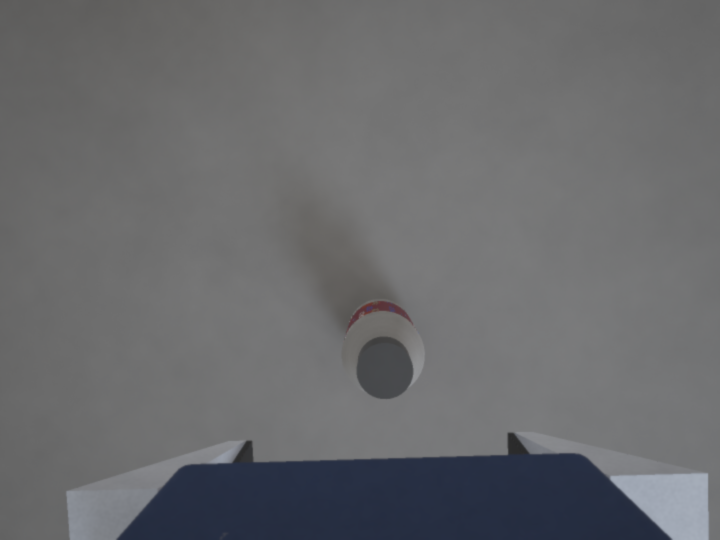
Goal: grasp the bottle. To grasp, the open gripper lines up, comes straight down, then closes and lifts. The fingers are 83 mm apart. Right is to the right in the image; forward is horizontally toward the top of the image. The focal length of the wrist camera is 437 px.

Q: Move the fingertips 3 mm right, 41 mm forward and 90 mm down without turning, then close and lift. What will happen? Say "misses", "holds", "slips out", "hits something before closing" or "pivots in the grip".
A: misses

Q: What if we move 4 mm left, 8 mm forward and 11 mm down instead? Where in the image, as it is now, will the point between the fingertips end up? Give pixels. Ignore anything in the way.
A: [367, 412]

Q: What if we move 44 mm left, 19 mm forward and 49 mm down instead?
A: [277, 355]

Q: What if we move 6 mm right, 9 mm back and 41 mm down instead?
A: [391, 425]

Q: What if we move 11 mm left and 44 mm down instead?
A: [351, 402]

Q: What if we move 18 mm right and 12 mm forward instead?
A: [435, 413]

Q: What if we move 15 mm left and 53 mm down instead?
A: [344, 394]

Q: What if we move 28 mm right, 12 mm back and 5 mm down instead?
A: [461, 479]
